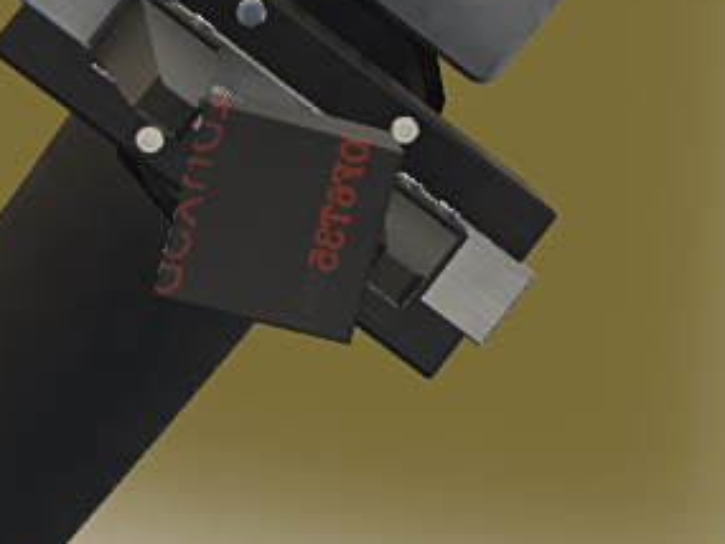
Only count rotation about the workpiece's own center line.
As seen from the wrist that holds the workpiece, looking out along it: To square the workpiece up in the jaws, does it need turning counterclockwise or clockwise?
Counterclockwise
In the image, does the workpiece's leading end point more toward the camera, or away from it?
Toward
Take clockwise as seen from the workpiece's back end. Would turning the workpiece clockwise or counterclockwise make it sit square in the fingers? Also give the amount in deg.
23° counterclockwise
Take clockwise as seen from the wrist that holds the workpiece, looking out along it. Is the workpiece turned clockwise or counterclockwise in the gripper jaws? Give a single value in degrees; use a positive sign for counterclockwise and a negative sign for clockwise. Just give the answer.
-23
